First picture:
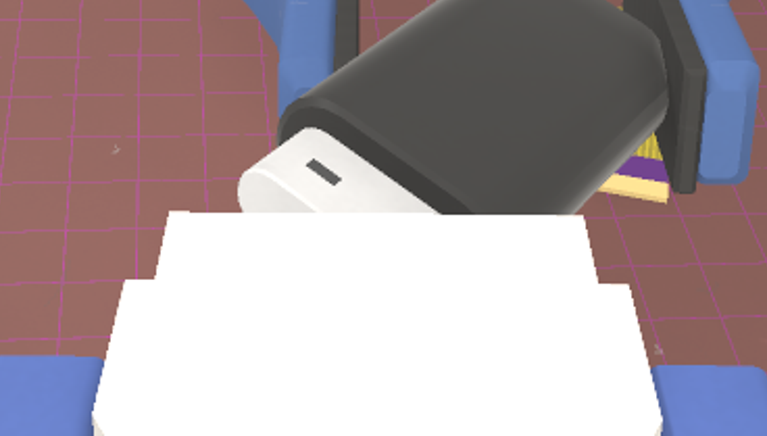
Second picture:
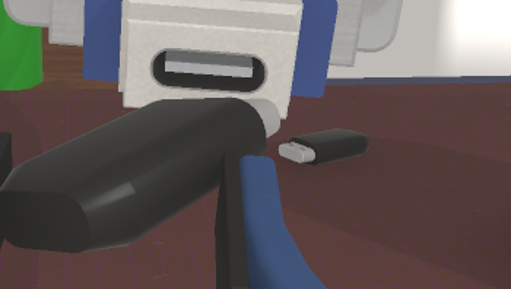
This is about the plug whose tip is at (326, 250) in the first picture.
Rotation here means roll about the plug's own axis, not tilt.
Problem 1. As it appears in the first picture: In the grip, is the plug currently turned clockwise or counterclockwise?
clockwise
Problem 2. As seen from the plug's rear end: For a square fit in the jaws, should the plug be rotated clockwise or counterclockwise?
clockwise
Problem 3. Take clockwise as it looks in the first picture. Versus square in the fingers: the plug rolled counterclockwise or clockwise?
clockwise
